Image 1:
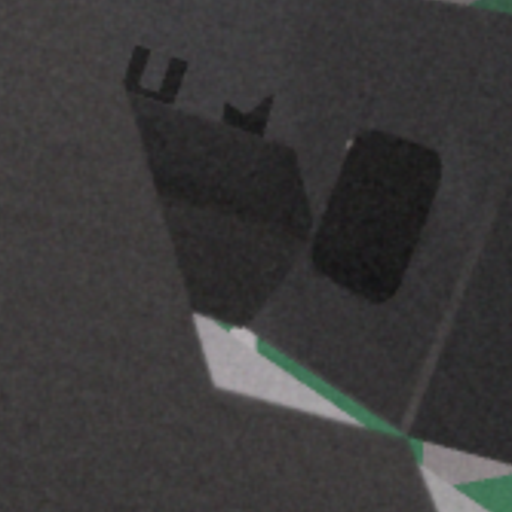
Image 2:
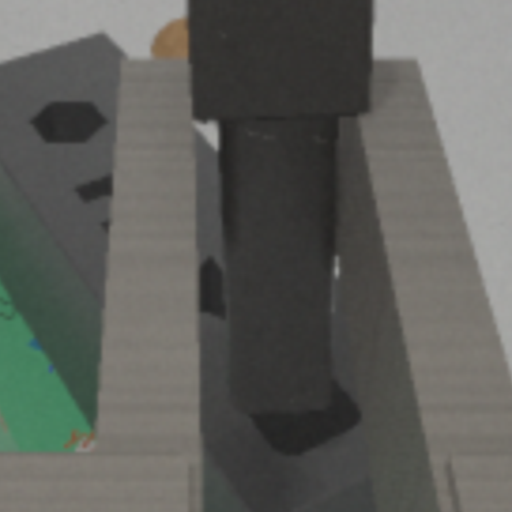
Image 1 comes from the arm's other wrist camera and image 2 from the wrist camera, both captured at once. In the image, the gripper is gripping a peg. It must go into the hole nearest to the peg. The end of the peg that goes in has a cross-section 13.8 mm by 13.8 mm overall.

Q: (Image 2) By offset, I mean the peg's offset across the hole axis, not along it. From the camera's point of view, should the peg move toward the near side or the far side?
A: Toward the far side.
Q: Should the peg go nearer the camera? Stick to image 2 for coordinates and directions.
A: No
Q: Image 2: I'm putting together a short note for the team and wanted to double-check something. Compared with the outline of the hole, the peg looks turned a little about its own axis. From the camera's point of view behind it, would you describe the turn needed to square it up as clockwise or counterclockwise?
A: Counterclockwise
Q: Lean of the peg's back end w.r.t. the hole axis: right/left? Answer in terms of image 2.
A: left
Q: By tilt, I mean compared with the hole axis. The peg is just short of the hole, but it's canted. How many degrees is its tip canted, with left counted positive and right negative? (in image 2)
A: -4°
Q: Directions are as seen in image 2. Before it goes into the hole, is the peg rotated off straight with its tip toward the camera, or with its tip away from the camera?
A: It's rotated with its tip toward the camera.
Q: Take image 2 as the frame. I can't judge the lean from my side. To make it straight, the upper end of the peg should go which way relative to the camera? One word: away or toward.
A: toward
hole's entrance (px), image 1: [371, 212]
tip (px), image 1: [264, 237]
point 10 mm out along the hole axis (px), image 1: [279, 184]
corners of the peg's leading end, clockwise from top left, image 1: [291, 136], [316, 233], [237, 339], [219, 239]
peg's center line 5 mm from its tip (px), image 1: [214, 220]
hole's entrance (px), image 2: [297, 402]
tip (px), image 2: [278, 376]
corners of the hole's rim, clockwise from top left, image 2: [228, 387], [310, 349], [369, 418], [284, 461]
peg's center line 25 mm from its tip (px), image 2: [276, 228]
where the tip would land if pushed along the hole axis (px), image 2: [274, 422]
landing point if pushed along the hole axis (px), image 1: [359, 265]
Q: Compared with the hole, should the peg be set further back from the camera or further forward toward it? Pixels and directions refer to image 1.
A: Further back
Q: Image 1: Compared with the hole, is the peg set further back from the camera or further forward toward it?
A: Further forward
